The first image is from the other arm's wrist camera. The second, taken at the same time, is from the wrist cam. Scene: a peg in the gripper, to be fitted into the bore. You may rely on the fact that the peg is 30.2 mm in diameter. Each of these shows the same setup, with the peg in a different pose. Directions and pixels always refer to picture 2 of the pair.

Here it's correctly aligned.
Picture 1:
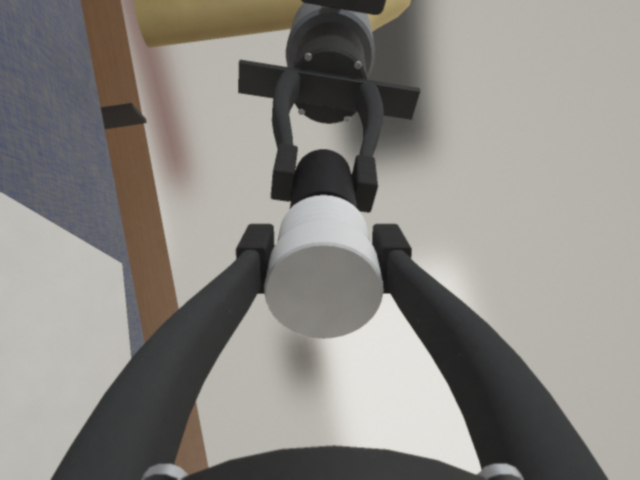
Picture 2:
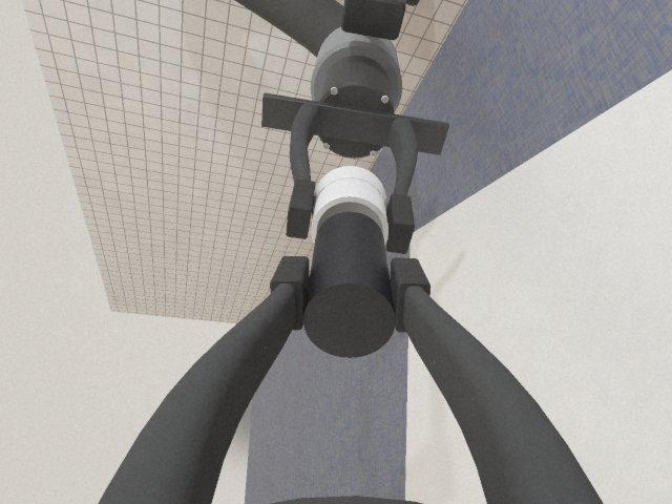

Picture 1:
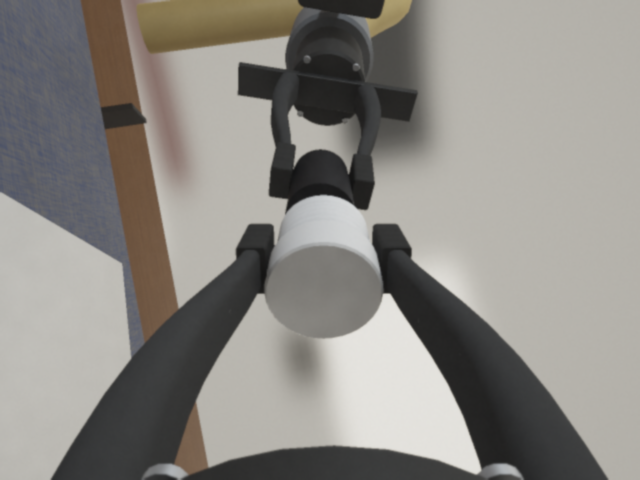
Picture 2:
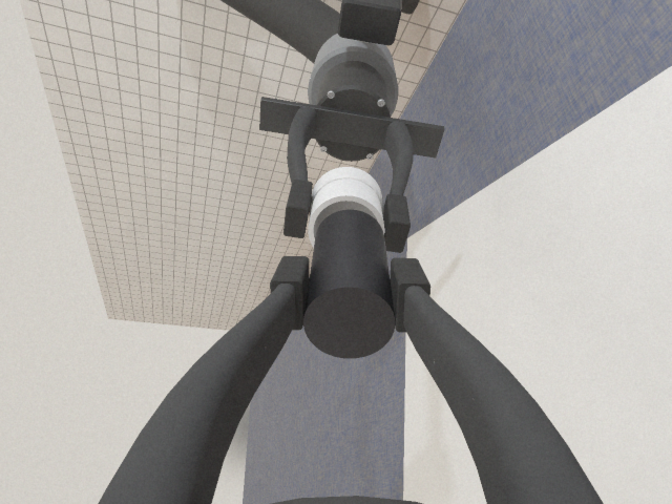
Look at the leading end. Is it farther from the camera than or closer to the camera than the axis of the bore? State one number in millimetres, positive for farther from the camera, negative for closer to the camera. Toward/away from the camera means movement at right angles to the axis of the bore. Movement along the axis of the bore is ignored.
-2

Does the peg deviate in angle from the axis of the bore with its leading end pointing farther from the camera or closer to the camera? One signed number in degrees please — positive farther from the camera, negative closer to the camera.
-3
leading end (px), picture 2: (349, 240)

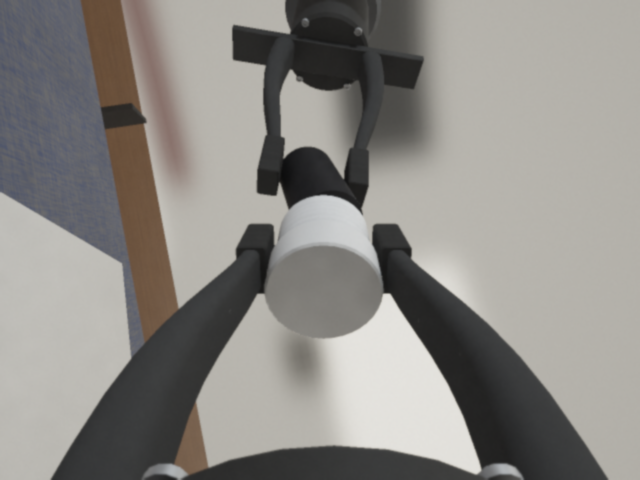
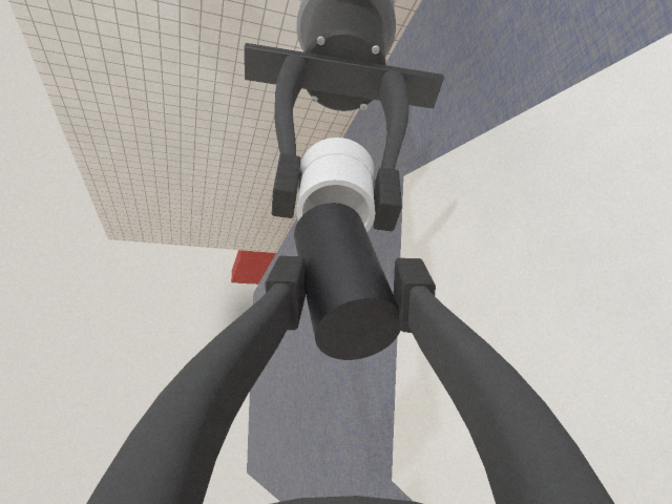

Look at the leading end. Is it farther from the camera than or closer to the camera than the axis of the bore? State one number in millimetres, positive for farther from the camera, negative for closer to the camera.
1
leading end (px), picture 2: (328, 232)

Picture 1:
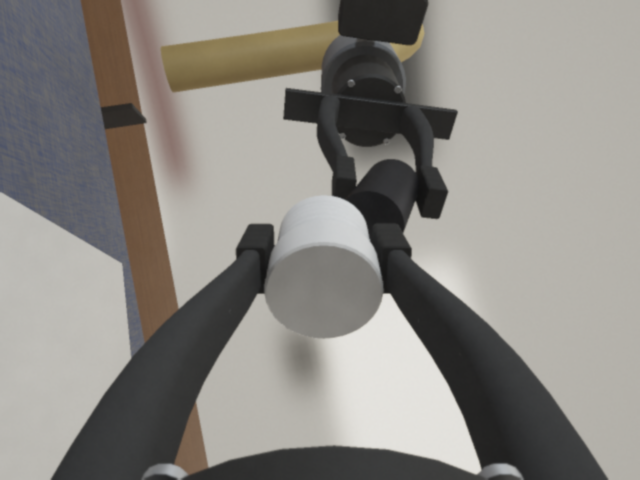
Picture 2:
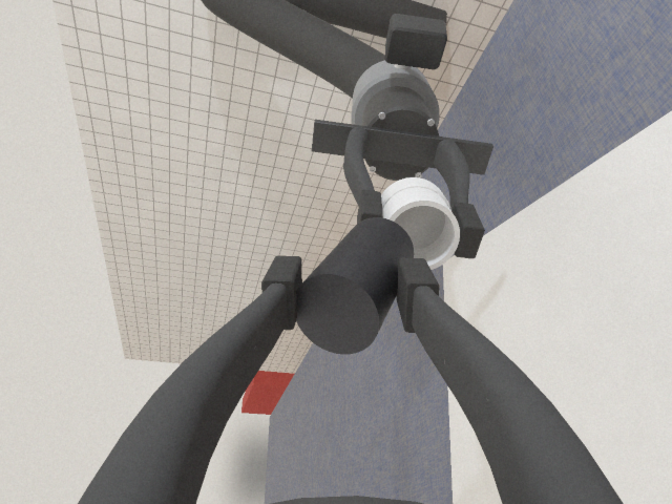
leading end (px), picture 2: (379, 250)
